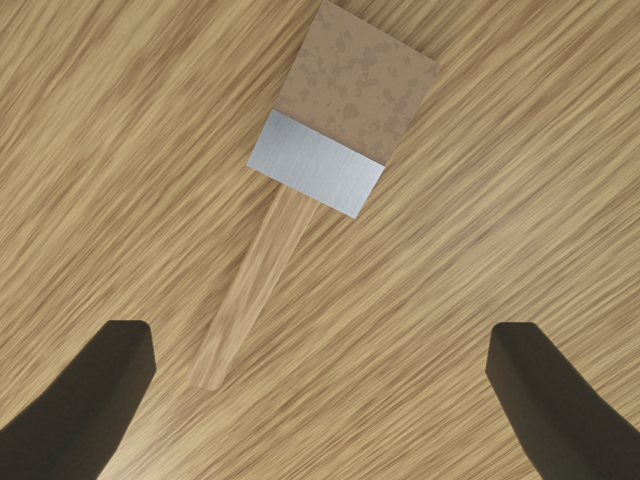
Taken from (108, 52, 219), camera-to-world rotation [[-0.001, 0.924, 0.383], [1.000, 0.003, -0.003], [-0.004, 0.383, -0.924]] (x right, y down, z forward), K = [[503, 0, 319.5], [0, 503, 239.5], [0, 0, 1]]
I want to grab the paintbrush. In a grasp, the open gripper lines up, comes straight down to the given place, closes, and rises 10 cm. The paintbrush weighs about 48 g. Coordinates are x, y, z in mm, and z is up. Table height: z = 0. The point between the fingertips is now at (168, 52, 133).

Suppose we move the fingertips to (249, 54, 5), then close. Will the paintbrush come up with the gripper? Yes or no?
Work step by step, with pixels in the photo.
Open fingertips: (256, 336) and (392, 337)
Their height above the table: 5 mm
Way in: a finger hits the paintbrush at (235, 335).
Answer: No
